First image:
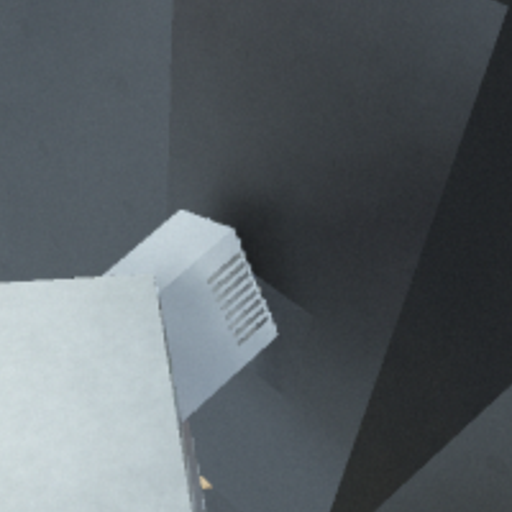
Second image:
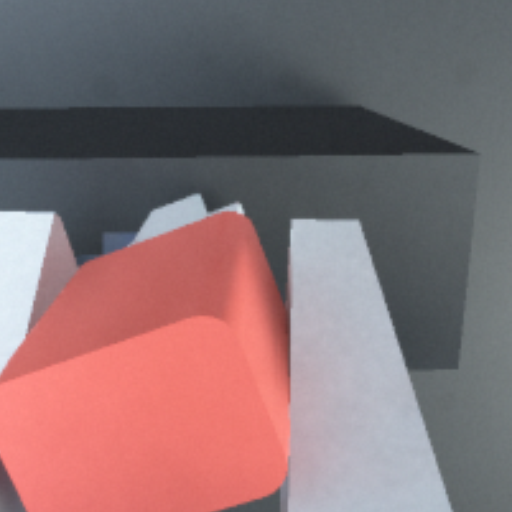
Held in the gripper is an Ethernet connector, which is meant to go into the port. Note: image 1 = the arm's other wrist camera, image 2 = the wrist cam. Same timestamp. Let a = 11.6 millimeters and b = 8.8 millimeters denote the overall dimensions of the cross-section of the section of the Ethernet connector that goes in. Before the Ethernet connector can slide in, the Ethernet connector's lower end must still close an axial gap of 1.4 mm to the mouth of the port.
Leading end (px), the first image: (232, 271)
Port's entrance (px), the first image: (270, 338)
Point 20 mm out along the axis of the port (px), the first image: (97, 472)
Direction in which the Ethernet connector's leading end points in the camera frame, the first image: [0.74, -0.65, 0.17]
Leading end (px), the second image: (196, 252)
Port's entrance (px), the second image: (131, 287)
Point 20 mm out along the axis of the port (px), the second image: (141, 364)
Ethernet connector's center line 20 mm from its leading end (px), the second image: (174, 318)
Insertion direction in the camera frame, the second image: [-0.10, -0.30, 0.95]
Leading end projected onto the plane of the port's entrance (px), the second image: (195, 248)
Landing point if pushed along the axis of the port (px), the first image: (243, 262)

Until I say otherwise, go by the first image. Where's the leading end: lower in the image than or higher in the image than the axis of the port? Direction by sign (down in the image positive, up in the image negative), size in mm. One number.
-6.6

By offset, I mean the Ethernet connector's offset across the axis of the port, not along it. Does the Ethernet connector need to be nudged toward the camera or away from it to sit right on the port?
Away from it

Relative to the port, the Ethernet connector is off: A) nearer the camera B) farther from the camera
A

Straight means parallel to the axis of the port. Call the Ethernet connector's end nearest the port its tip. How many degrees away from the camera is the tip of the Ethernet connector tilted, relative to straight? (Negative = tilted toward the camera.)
-10°

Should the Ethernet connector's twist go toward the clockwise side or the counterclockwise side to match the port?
clockwise

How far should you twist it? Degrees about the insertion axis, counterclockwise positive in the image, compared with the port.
-22

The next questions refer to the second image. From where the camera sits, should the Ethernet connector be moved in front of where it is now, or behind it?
behind
